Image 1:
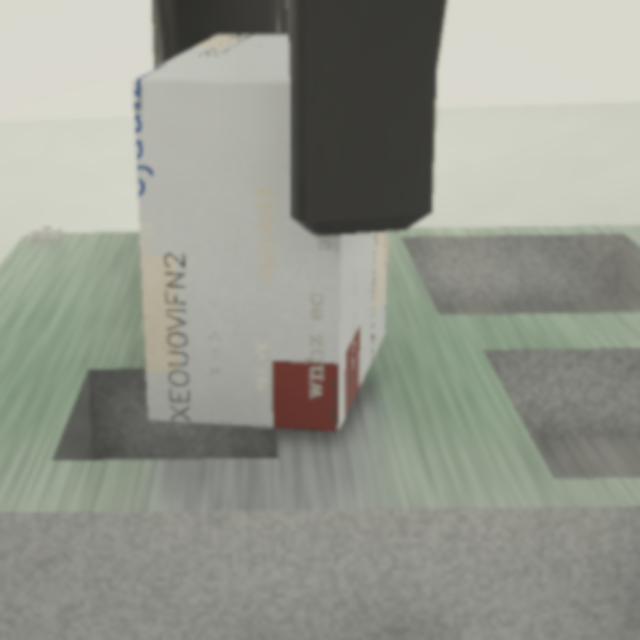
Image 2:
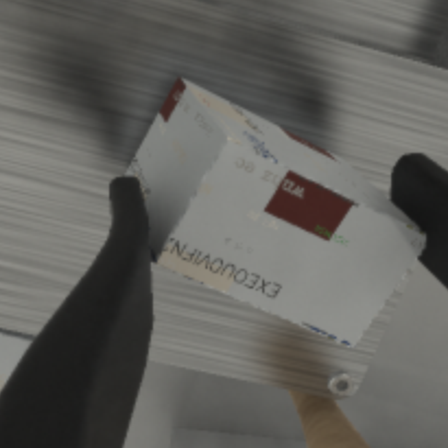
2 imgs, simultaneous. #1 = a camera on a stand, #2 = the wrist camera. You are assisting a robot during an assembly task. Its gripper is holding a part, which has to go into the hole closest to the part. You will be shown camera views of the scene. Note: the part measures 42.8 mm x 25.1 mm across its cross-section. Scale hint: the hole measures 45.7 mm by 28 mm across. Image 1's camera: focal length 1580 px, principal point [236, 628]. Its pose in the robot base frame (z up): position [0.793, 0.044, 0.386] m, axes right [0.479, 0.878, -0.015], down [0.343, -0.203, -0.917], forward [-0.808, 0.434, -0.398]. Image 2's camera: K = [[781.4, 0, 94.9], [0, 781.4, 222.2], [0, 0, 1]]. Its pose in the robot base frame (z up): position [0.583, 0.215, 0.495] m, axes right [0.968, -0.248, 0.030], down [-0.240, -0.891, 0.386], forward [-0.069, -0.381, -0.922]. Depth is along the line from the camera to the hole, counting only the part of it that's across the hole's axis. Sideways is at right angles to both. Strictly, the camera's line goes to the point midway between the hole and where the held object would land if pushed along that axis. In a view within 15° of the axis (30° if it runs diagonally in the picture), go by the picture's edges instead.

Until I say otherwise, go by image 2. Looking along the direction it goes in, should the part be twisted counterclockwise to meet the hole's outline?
Yes.
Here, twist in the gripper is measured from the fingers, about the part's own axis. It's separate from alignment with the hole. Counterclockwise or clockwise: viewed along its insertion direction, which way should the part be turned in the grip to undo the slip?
It should be turned counterclockwise in the grip.
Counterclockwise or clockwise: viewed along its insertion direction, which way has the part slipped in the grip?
It has slipped clockwise in the grip.
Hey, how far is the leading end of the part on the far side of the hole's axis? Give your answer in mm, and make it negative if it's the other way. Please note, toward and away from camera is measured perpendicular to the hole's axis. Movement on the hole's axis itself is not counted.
-16.4
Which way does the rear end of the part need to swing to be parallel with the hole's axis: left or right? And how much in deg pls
left, 2°
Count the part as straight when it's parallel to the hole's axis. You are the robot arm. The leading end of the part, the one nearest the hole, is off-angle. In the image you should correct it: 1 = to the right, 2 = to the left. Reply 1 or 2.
1
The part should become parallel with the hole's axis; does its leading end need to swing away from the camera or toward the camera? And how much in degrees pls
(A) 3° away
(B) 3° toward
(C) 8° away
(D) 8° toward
A
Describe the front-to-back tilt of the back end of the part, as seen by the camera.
Leaning away from the camera
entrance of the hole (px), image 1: [174, 409]
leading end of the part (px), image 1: [275, 376]
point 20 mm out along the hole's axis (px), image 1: [169, 260]
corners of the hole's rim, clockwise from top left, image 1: [88, 368], [275, 366], [279, 458], [51, 460]
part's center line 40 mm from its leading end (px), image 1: [272, 78]
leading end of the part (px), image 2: [233, 167]
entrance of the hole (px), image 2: [250, 228]
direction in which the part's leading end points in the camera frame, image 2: [-0.09, -0.40, 0.91]
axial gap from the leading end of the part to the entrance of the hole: 2.0 mm
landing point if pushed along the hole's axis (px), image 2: [231, 164]
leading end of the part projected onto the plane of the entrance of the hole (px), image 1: [275, 390]
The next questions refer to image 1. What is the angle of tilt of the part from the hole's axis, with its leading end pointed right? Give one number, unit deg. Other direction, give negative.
0
